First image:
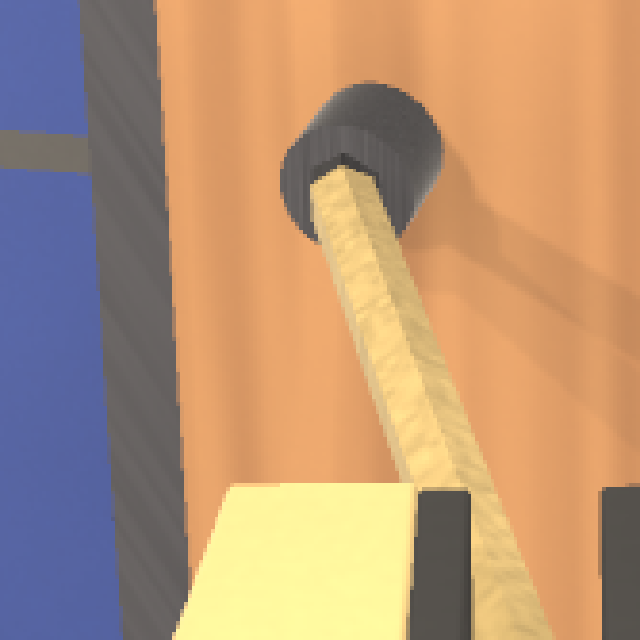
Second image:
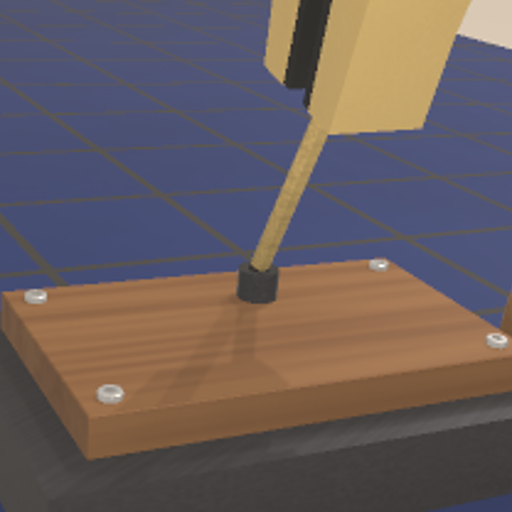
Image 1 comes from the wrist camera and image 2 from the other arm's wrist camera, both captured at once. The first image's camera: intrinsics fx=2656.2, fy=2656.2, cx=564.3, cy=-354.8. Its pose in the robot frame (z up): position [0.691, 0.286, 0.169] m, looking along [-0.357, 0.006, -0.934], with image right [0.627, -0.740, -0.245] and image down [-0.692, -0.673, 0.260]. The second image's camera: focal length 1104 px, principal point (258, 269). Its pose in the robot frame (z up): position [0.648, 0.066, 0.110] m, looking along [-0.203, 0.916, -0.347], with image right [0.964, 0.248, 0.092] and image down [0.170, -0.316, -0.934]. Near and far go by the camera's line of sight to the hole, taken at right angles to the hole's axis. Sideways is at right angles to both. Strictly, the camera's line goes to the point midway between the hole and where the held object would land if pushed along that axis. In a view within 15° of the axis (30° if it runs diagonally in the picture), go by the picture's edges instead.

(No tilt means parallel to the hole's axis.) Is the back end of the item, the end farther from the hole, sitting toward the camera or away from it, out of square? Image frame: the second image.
Toward the camera
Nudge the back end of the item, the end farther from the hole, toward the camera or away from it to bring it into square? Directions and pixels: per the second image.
Away from it
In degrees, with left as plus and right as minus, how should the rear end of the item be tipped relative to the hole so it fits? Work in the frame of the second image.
+12°
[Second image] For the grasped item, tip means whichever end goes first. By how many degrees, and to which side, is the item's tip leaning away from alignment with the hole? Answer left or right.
12 degrees, left
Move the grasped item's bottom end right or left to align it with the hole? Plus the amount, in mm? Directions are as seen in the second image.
Left, 0.1 mm
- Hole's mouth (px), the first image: (346, 190)
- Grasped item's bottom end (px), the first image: (341, 195)
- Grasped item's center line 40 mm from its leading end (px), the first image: (487, 595)
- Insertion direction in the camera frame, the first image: [0.24, -0.26, 0.93]
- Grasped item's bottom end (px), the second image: (260, 264)
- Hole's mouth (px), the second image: (259, 268)
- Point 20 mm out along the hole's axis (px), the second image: (268, 175)
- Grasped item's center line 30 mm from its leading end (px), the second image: (305, 159)
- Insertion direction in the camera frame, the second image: [-0.09, 0.93, 0.35]
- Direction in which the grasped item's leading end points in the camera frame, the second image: [-0.28, 0.65, 0.70]
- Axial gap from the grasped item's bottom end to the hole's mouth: 0.9 mm
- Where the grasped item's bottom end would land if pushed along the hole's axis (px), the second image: (259, 268)
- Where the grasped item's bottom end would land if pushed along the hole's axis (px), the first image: (346, 188)
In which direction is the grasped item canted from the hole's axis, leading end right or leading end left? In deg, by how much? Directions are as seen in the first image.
Left, 24°
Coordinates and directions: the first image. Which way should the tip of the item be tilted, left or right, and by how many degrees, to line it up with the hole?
Right, 24 degrees
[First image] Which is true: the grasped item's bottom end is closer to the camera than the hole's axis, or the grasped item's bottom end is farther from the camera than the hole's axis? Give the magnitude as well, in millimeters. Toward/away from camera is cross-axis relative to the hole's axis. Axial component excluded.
Closer, 0.1 mm
